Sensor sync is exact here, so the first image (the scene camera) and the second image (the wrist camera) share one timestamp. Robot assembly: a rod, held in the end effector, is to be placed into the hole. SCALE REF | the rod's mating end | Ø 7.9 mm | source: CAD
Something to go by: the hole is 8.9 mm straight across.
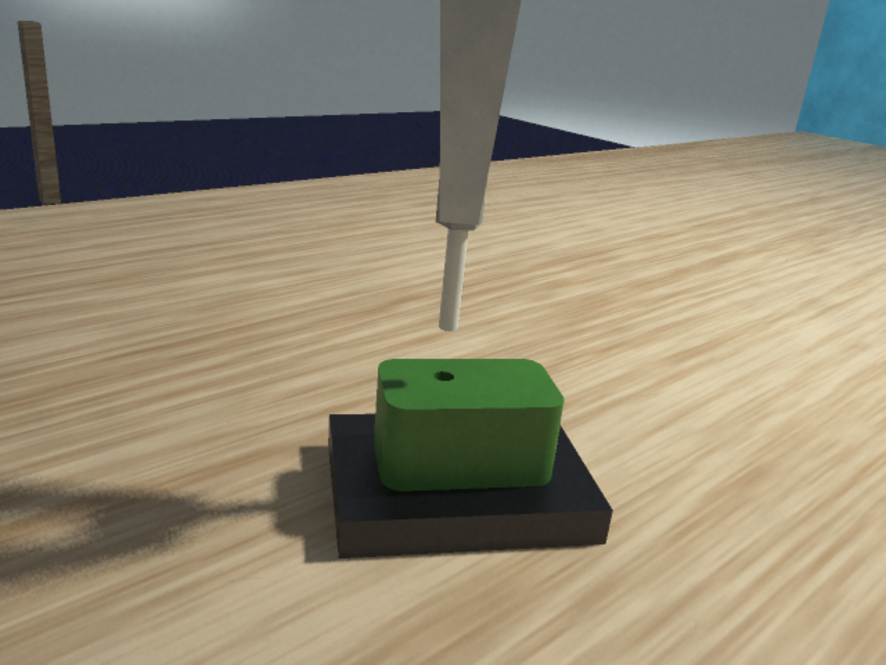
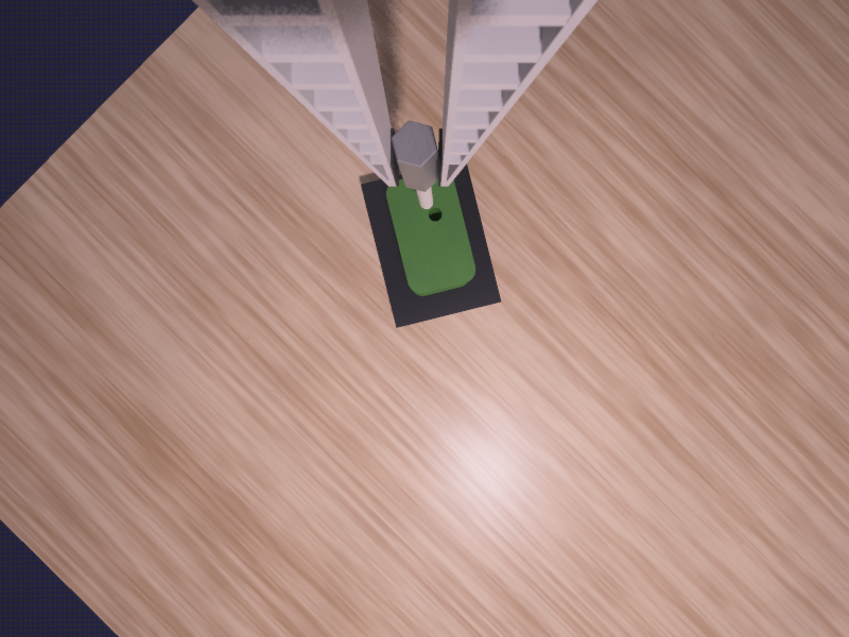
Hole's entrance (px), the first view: (443, 376)
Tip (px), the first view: (448, 327)
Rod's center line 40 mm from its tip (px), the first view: (457, 234)
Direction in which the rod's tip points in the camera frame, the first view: [-0.09, 0.89, 0.44]
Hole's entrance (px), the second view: (435, 214)
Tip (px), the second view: (426, 202)
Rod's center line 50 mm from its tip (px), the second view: (419, 168)
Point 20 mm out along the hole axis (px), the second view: (435, 205)
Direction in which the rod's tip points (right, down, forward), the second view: [0.05, -0.01, 1.00]
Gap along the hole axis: 25 mm
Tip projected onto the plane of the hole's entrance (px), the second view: (426, 214)
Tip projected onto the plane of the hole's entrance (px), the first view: (442, 382)
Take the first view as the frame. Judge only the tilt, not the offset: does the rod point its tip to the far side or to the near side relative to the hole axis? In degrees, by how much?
Far side, 3°
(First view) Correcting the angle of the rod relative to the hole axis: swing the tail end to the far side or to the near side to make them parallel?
Far side
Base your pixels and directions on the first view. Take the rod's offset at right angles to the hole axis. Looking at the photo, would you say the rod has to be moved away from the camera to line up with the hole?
Yes
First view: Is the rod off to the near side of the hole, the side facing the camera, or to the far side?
near
